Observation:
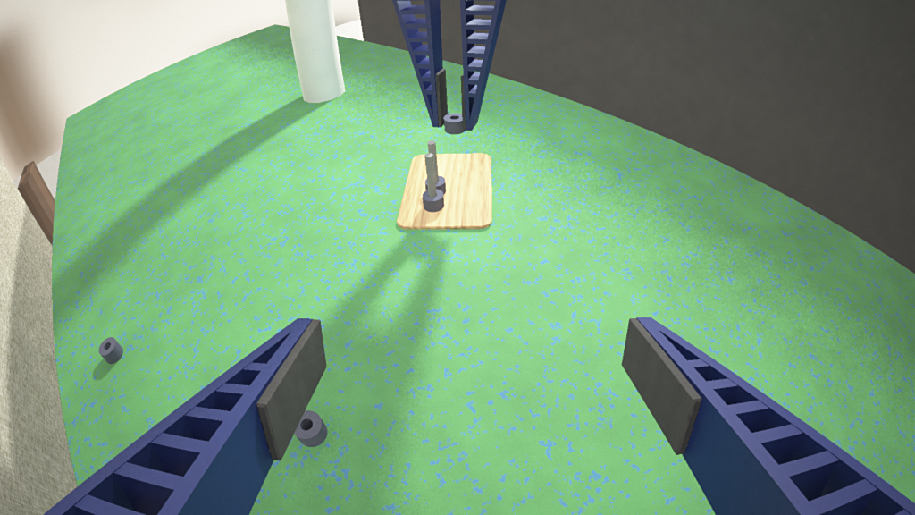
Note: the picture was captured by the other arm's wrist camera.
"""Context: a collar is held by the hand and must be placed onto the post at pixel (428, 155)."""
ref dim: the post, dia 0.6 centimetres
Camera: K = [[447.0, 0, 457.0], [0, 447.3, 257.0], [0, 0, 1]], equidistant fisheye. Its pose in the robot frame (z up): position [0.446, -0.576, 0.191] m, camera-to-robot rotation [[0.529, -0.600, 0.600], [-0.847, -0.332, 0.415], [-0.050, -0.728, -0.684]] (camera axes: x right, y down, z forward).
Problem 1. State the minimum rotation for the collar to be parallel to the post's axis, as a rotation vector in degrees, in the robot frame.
[0, 0, 0]
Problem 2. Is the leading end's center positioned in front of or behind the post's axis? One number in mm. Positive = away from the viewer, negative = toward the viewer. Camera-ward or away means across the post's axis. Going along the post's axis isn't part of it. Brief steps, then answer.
Leading end at [455, 129], post at [428, 155]
Gap along the axis ≈ 4.4 mm
Pushed straight on, it lands at [455, 135]
Its miss has a component of 18.1 px away from the viewer
Scale that way ≈ 0.65 px/mm
Offset = 18.1 / 0.65 = 27.8 mm
Answer: +27.8
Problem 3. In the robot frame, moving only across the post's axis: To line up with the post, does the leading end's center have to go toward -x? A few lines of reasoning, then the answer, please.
Move to the right ≈ -20.7 mm, along [0.58, -0.81, 0.00]
Move away from the viewer ≈ -27.9 mm, along [0.81, 0.58, 0.00]
x: -20.7 × 0.58 + -27.9 × 0.81 = -34.6 mm
Answer: yes
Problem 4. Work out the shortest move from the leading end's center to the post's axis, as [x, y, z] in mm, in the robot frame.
[-34.7, 0.6, 0.0]
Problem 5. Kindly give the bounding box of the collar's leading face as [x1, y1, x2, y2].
[444, 125, 466, 134]
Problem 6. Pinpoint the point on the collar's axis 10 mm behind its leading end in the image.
[454, 118]
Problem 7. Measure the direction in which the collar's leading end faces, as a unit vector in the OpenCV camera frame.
[0.05, 0.73, 0.68]
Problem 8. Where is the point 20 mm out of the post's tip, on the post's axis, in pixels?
[426, 130]
